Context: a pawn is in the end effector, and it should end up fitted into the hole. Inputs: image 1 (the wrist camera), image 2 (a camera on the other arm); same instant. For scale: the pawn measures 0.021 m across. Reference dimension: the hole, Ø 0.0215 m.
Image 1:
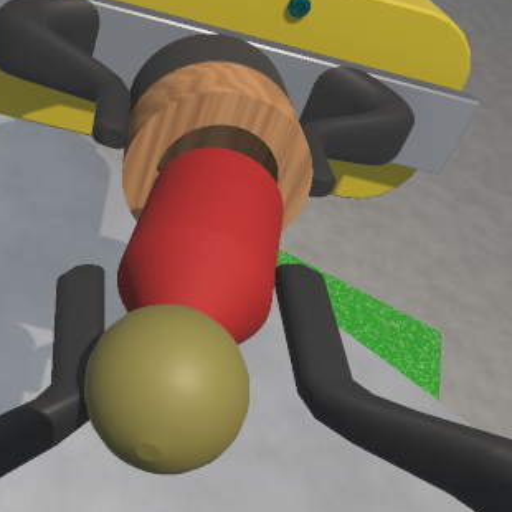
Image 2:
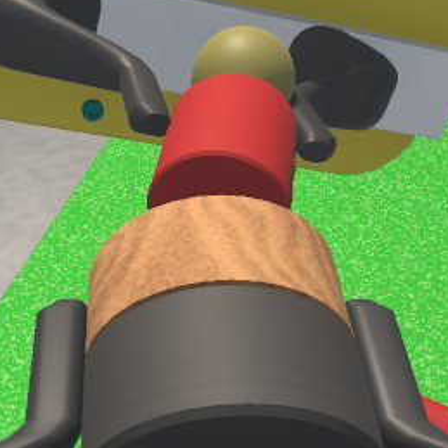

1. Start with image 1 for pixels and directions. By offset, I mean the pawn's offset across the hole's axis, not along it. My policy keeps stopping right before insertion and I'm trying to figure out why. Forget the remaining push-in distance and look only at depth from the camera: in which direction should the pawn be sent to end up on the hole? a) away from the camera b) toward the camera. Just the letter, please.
a
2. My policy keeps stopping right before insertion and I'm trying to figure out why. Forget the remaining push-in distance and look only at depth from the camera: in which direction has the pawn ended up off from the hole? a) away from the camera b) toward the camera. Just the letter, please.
b
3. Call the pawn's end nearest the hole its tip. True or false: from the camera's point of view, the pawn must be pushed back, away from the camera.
True
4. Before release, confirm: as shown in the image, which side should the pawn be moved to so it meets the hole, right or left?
Right
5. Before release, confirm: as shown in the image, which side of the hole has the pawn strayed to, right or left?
Left
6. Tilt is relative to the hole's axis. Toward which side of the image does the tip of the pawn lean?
Right
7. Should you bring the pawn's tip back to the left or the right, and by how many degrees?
The left, 12°
